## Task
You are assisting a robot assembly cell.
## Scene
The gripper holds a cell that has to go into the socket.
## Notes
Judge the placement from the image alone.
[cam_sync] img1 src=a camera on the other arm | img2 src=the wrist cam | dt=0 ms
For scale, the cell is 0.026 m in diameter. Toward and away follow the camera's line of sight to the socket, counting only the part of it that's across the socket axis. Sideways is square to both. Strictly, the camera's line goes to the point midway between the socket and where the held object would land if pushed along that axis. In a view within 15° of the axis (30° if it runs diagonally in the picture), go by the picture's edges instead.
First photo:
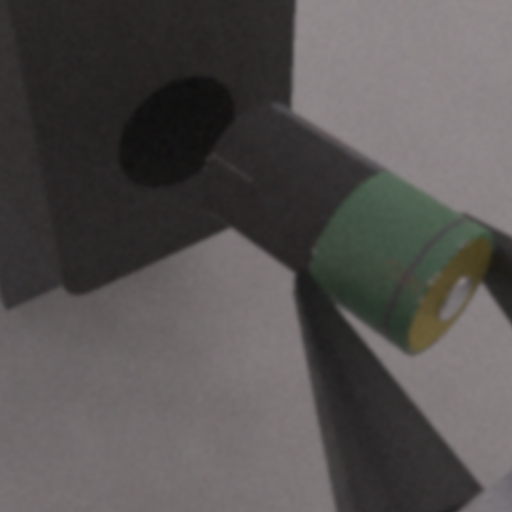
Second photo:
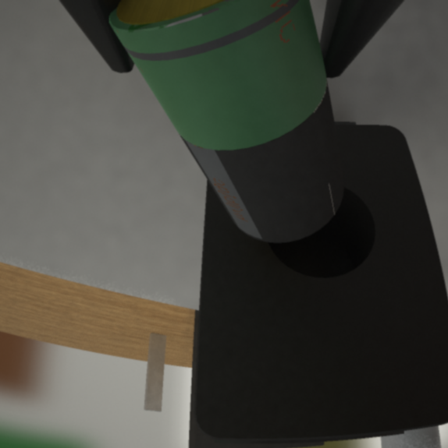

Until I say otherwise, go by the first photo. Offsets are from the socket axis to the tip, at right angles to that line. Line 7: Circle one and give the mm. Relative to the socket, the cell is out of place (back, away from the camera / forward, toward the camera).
Back, away from the camera, 7 mm
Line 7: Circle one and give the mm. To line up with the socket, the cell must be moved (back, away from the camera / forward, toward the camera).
Forward, toward the camera, 7 mm
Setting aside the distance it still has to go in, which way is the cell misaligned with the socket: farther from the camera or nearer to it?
Farther
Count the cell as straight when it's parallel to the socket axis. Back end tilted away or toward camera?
away
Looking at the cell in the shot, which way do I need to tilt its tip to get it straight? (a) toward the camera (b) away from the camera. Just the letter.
b
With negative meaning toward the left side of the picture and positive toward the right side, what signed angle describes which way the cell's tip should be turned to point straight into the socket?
+10.8°
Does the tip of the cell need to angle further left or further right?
Further right
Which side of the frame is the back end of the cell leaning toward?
Right
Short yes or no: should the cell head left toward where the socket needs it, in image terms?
Yes
